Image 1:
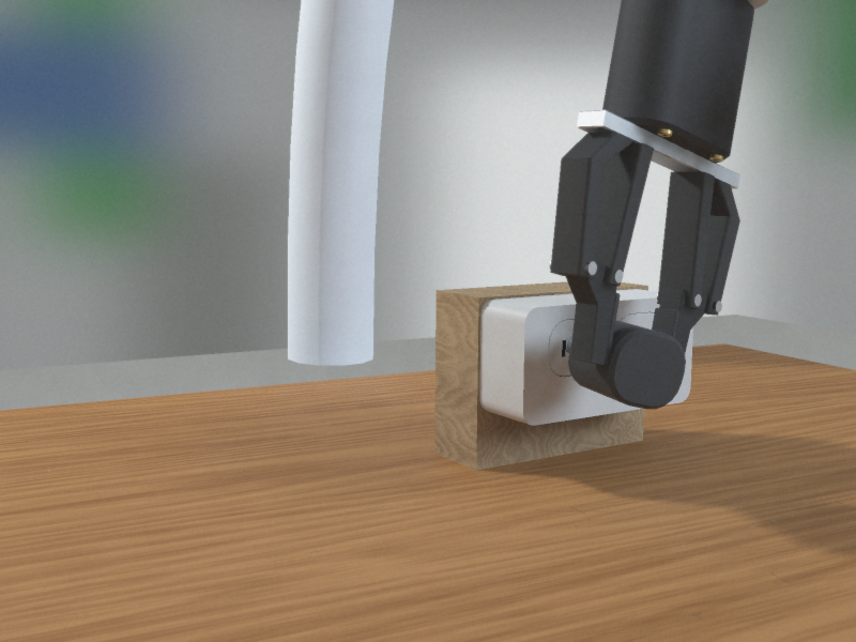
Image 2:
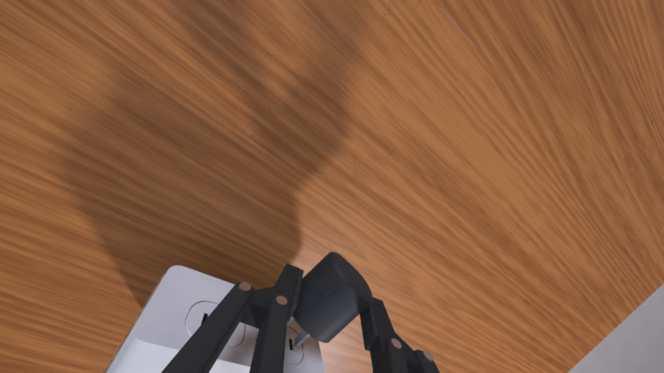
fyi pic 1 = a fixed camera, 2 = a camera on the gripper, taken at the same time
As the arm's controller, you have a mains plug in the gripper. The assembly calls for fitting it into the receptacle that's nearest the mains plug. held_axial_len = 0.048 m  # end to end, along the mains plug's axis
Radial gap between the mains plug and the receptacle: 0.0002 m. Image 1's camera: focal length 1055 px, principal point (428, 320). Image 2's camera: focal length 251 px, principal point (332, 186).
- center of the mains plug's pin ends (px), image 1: (582, 347)
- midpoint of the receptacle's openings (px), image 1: (576, 347)
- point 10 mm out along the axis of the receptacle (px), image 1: (593, 350)
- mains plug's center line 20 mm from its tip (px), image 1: (608, 356)
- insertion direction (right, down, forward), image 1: [-0.54, -0.12, 0.83]
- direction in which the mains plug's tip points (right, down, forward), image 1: [-0.35, -0.14, 0.93]
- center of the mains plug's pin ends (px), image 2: (286, 336)
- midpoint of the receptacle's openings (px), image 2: (280, 341)
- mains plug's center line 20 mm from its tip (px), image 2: (313, 310)
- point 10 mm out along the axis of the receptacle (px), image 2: (290, 327)
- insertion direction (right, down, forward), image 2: [-0.56, 0.82, 0.15]
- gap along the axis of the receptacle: 4.5 mm
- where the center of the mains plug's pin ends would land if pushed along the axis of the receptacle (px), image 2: (281, 342)
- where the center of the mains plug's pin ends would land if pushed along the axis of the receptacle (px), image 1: (575, 345)
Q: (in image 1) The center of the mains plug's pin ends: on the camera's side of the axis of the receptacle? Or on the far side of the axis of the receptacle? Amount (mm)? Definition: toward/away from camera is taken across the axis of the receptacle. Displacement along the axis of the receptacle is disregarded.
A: 0.8 mm to the camera's side
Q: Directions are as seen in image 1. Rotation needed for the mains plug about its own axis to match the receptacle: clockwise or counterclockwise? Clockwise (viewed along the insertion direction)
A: counterclockwise
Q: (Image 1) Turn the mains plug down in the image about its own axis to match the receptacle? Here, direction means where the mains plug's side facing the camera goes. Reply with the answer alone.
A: yes
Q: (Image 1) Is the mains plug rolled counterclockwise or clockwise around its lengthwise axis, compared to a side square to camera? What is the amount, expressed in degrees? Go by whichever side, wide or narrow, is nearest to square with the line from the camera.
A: 6 degrees counterclockwise
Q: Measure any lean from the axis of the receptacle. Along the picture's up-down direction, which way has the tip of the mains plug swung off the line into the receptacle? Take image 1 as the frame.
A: Upward
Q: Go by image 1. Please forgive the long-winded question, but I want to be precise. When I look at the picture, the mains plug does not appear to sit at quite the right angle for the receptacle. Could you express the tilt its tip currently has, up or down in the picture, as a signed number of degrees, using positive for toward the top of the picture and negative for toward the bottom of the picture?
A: +4°
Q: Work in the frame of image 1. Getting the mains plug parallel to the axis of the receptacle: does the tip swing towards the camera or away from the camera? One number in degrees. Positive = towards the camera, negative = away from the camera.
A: 12
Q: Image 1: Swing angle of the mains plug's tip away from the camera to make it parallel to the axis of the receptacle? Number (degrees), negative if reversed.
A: -12
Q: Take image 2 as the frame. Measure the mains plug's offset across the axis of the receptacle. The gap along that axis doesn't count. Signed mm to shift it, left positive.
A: 0.9 mm
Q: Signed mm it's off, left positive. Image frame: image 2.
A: -0.9 mm
